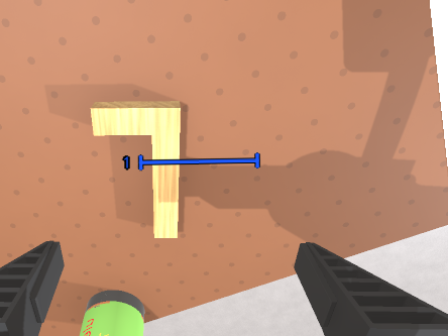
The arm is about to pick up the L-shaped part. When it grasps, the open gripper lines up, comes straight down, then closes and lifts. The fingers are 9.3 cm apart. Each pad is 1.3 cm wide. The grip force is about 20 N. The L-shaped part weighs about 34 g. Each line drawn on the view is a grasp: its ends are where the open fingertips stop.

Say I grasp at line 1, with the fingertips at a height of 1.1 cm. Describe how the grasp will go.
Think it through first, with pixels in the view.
Open fingertips: (140, 162) and (257, 160)
Way in: clear.
The fingers overlap it by 0.6 cm from their tips.
Width at the pads: 2.0 cm
Once gripped, the pads press on it head-on.
Weight: about 34 g
Center of mass: (155, 161), 0.9 cm horizontally from the middle of where it's gripped
The pads can hold that.
Answer: It's held firmly, and lifts cleanly.
